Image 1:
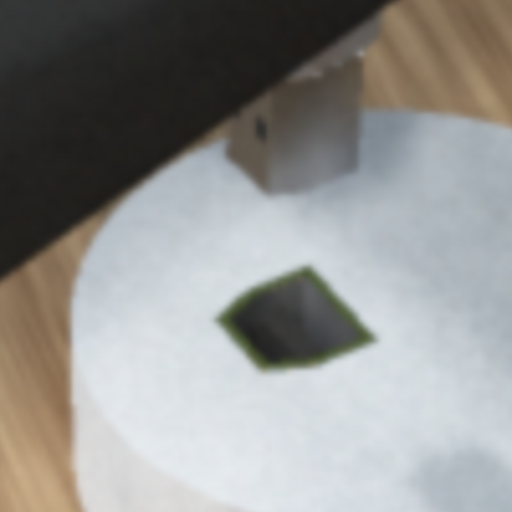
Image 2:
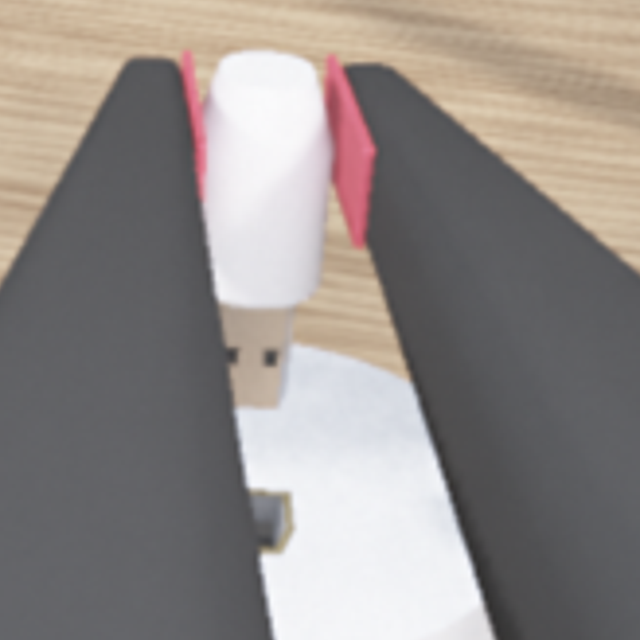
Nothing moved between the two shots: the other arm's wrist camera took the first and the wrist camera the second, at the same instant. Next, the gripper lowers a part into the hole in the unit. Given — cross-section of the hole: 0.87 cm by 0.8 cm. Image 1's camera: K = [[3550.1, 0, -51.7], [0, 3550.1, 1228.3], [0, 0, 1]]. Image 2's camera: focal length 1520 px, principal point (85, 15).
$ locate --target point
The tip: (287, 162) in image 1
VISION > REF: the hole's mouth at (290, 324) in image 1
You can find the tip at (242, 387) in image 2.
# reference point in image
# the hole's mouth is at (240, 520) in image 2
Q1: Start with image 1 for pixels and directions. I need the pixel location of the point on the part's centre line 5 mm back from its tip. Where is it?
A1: (289, 107)

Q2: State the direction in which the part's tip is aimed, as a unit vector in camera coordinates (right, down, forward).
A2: [0.05, 0.57, 0.82]

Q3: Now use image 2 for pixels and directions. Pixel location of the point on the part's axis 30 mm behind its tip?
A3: (266, 89)

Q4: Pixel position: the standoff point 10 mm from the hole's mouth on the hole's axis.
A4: (247, 432)

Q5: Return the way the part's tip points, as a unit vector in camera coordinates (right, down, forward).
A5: [-0.03, 0.94, 0.35]

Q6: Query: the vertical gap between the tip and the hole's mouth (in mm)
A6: 15.2 mm

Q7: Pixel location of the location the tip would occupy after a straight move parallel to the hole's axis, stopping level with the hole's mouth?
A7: (232, 522)

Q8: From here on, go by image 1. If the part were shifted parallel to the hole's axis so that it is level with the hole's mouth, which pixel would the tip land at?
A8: (281, 319)

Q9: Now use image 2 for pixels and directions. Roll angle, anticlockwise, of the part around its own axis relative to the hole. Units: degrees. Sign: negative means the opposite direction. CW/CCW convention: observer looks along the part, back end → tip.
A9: 3

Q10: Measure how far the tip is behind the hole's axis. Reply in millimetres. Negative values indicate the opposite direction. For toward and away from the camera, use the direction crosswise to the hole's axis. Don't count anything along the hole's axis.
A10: -0.4
